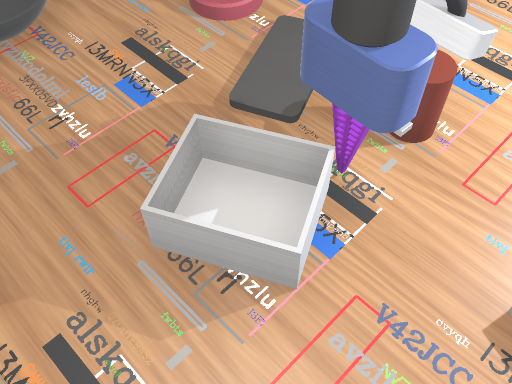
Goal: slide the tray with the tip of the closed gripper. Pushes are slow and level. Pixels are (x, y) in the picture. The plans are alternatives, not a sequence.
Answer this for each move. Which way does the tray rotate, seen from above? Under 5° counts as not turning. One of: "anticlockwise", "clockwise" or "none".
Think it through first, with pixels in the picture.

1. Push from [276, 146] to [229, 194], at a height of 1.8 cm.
Center of mass: [243, 202]
Looking along the push, its line passes 1.5 cm right of the center of mass.
Pushing on the right turns it counterclockwise.
Answer: anticlockwise

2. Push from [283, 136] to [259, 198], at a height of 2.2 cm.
Center of mass: [243, 202]
Looking along the push, its line passes 1.1 cm left of the center of mass.
Pushing on the left turns it clockwise.
Answer: clockwise

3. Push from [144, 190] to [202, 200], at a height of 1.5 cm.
Center of mass: [243, 202]
Looking along the push, its line passes 0.1 cm right of the center of mass.
That leaves almost no lever to turn it.
Answer: none
